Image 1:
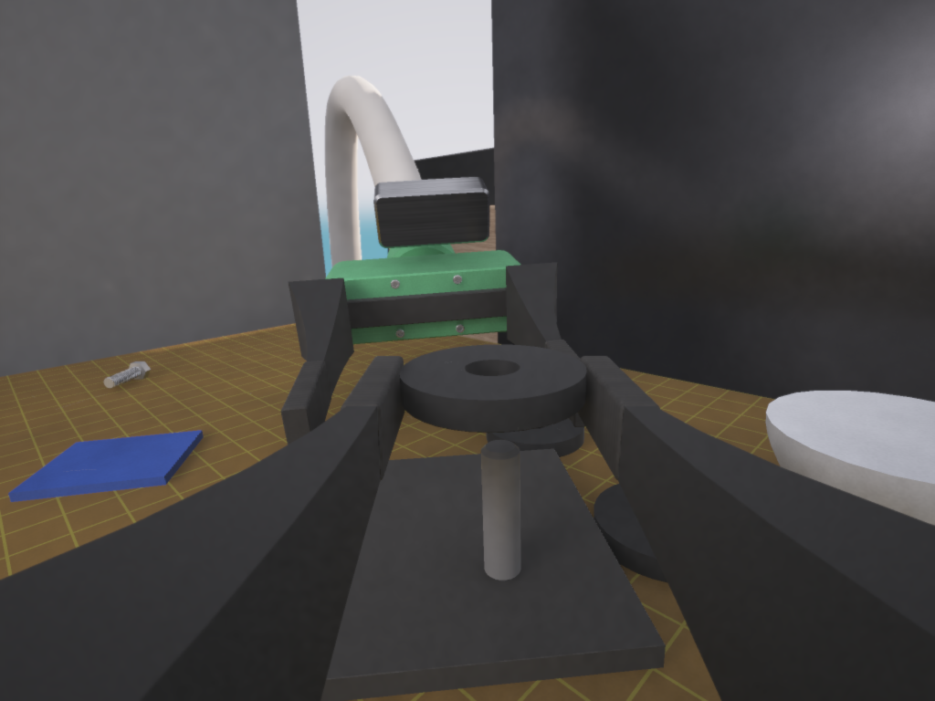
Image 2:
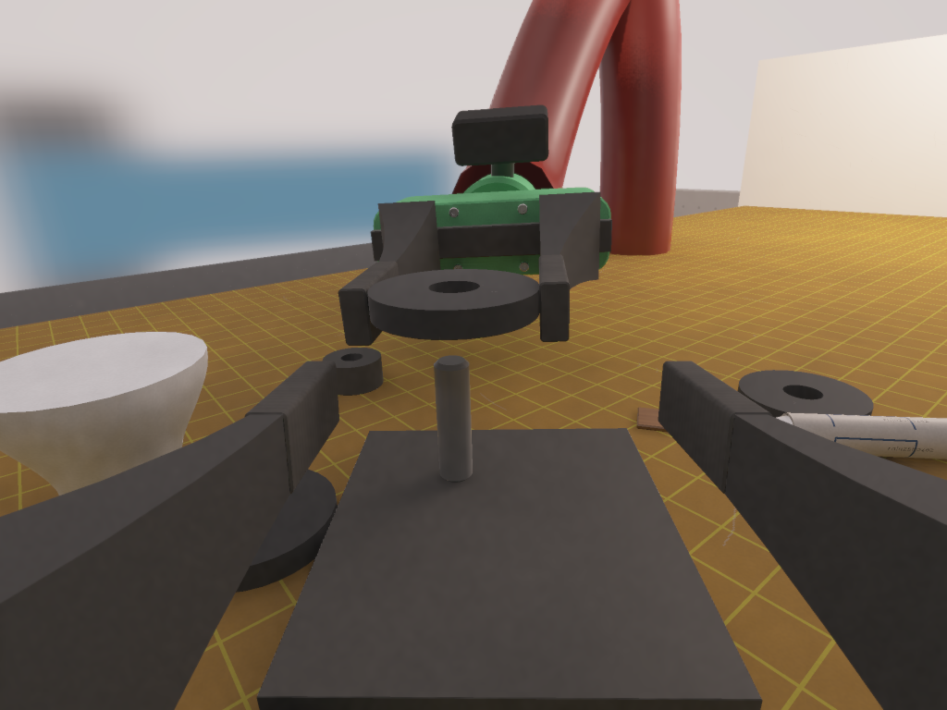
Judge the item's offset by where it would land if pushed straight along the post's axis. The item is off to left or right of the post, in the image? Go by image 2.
Right
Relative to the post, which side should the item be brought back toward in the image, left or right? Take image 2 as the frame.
Left
